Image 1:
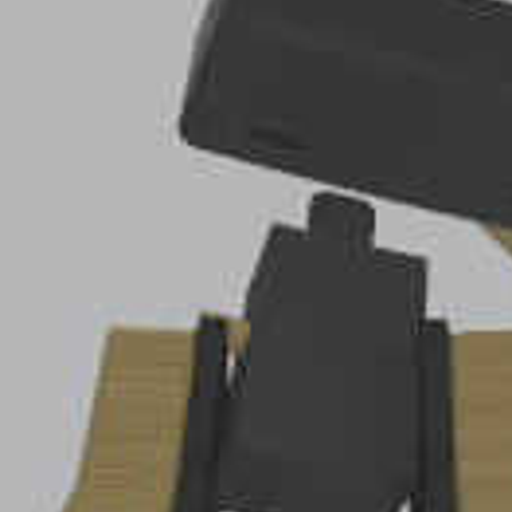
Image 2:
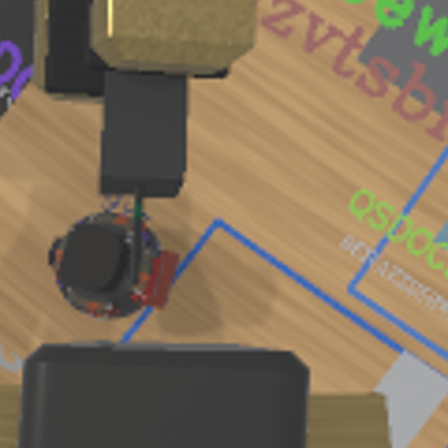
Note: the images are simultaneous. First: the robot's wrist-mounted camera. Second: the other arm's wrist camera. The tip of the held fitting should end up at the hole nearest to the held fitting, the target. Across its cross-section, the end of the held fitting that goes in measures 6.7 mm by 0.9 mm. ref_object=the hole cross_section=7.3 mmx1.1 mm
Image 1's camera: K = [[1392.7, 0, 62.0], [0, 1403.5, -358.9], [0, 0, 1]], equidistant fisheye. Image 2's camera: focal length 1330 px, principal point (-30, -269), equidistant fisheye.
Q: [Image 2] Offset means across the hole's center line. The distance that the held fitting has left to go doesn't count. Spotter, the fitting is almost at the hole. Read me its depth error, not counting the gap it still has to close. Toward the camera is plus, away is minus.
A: +7.6 mm
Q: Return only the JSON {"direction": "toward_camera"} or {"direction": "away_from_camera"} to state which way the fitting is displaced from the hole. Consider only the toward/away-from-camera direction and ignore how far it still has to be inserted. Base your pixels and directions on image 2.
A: {"direction": "toward_camera"}
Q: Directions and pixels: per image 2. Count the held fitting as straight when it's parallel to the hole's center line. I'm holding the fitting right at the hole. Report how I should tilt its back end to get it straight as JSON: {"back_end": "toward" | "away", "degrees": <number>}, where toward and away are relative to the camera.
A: {"back_end": "toward", "degrees": 2}
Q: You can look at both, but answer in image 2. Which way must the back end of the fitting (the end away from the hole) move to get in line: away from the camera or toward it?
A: Toward it
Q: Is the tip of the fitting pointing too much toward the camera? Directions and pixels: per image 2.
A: Yes
